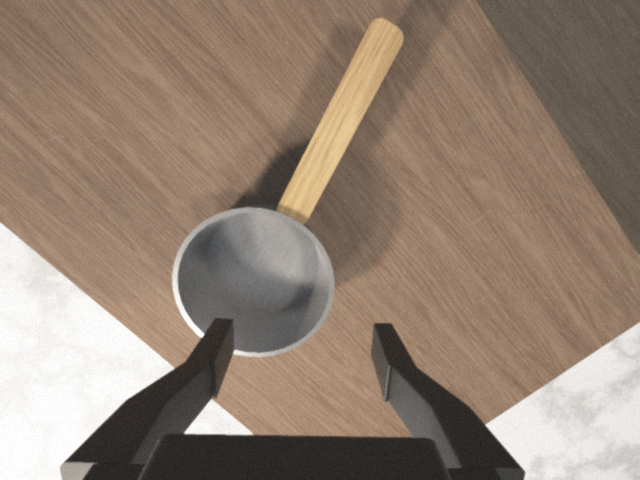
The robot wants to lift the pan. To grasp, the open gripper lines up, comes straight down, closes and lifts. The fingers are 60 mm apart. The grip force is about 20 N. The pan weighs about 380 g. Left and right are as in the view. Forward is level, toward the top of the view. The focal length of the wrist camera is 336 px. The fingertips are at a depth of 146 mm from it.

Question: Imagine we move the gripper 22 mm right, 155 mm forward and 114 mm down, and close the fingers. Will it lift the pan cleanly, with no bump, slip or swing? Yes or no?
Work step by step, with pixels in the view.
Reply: Open fingertips: (290, 18) and (384, 24)
Their height above the table: 26 mm
Way in: a finger hits the pan at (392, 27).
Answer: No
